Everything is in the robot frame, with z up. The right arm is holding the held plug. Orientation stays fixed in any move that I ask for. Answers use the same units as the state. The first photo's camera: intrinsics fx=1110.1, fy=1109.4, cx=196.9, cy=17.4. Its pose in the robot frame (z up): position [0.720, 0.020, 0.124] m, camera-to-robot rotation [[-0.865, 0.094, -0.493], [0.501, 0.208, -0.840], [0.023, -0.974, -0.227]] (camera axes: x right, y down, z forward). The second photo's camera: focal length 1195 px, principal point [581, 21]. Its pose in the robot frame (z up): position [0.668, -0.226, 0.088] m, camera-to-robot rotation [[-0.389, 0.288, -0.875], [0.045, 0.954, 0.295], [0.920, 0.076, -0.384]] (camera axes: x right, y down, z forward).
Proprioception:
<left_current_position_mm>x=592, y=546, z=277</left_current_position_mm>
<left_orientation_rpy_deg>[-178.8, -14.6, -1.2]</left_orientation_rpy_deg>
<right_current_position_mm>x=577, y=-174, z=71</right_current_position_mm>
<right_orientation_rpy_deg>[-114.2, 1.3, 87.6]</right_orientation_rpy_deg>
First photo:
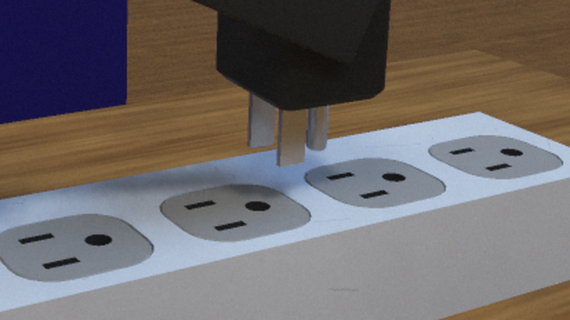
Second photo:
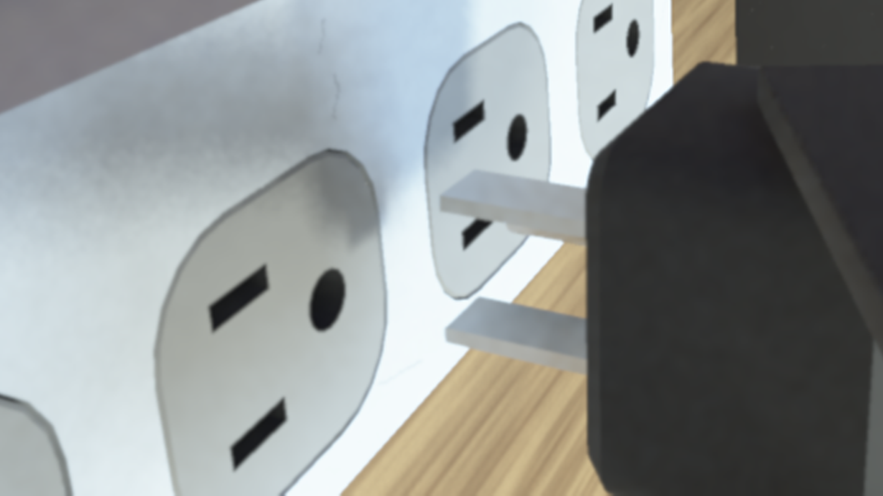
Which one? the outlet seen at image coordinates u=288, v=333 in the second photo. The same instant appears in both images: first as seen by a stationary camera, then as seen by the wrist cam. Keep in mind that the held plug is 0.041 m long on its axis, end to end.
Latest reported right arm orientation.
[-114.2, 1.3, 87.6]
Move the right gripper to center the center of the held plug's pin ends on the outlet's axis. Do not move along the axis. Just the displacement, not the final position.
x=17, y=3, z=0
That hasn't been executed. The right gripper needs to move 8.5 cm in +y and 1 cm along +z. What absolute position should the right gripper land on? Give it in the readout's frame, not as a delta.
x=577, y=-89, z=81
